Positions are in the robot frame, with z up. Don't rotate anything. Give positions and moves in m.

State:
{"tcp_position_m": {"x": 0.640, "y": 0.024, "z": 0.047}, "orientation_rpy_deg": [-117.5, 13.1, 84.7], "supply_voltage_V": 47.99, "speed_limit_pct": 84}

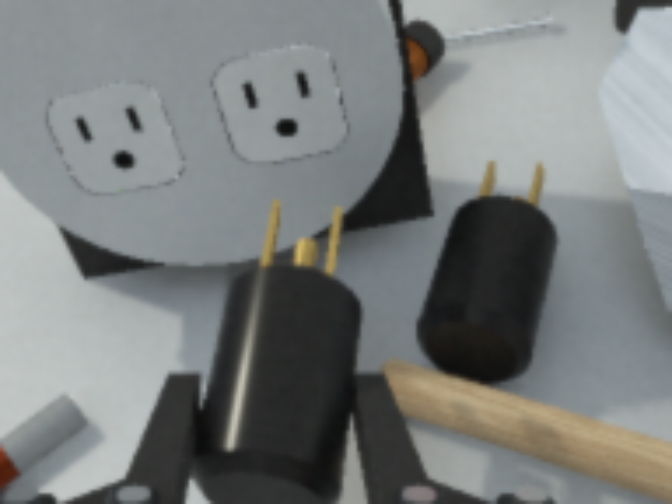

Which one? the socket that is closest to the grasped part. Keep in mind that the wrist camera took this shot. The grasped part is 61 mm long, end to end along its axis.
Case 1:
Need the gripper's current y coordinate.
0.024 m
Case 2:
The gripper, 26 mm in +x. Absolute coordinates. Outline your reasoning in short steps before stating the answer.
Now at {"x": 0.640, "y": 0.024, "z": 0.047}
Move by {"x": 0.026, "y": 0.000, "z": 0.000}
x: 0.640 + 0.026 = 0.666
y: 0.024 + 0.000 = 0.024
z: 0.047 + 0.000 = 0.047
So: {"x": 0.666, "y": 0.024, "z": 0.047}
